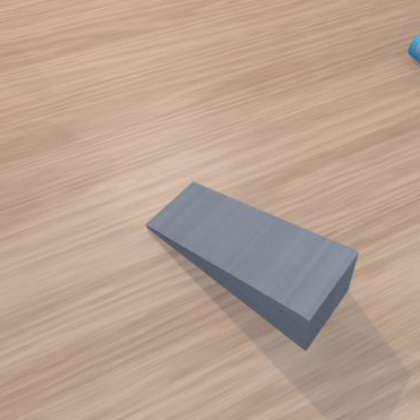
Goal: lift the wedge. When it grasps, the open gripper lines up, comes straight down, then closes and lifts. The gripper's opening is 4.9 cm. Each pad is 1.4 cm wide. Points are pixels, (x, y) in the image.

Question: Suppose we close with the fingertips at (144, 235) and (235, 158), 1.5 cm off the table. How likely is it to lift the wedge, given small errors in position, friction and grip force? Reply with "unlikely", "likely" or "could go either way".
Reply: unlikely
